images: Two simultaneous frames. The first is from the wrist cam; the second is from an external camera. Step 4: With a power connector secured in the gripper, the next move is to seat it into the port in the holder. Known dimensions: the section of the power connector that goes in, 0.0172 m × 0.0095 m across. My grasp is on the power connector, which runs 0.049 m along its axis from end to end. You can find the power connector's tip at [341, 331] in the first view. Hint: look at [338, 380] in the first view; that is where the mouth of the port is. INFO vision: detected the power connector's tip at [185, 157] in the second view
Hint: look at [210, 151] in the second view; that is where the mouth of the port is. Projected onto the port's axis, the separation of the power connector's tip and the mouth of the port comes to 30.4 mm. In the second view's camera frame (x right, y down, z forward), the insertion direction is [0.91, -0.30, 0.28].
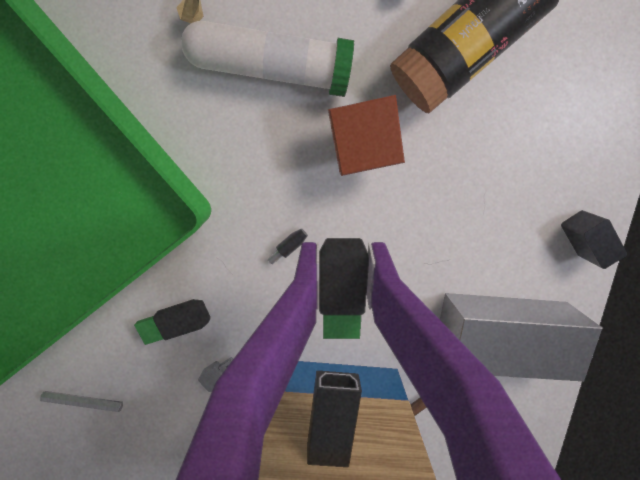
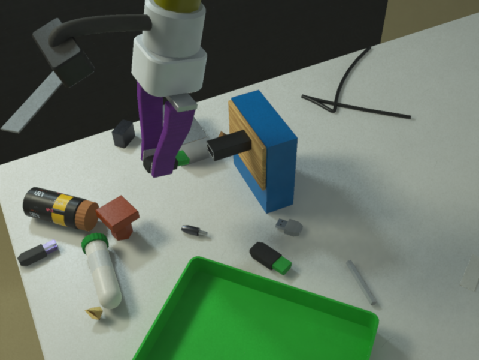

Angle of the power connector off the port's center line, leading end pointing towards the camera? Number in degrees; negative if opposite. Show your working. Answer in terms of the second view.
If it were straight, the power connector would be seen about 78° from end-on
It's seen about 65° from end-on
Its rear end leans 78 - 65 = 13° towards the camera, so its leading end points away from the camera
Answer: -13

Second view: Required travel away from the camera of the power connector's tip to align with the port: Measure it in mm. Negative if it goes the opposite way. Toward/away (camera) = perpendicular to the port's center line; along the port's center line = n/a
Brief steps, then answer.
The second view: leading end at [185, 157], port at [210, 151]
The first view: leading end at [341, 331], port at [338, 380]
Let g be the gap along the axis, d the offset away from the second view's camera, and s the offset downward in the second view
s ≈ -1.0 mm
In the second view it looks 28.2 mm out along the axis: 0.97 g + 0.24 d = 28.2
In the first view it looks -2.1 mm across the axis (right is positive): 0.6 d - 0.8 s = -2.1
Solving: g = 30.3 mm, d = -4.8 mm
Answer: 4.8

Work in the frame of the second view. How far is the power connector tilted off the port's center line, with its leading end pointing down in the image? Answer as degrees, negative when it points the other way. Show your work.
Leading end at [185, 157]
30 mm back along its center line: [161, 162]
If it were straight, that would be at [160, 165]
The difference has a component of 2.3 px up in the image
At about 0.91 px/mm, that's 2.3 / 0.91 = 2.5 mm
Its rear end leans asin(2.5 / 30) = 5° that way, so its leading end points down in the image
Answer: 5
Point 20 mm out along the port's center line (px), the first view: [343, 346]
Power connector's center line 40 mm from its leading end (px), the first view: [343, 261]
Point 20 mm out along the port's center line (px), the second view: [193, 156]
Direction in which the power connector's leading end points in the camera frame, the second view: [0.84, -0.21, 0.50]
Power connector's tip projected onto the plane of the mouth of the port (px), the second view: [210, 150]
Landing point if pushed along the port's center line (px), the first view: [333, 385]

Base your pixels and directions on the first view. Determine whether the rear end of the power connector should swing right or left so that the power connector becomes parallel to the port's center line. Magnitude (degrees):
Right, 4°

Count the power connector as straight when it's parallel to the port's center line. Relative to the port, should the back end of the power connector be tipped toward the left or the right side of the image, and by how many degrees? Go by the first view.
Toward the right side, 4 degrees

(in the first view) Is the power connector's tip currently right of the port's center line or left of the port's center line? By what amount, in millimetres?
Left, 2.2 mm
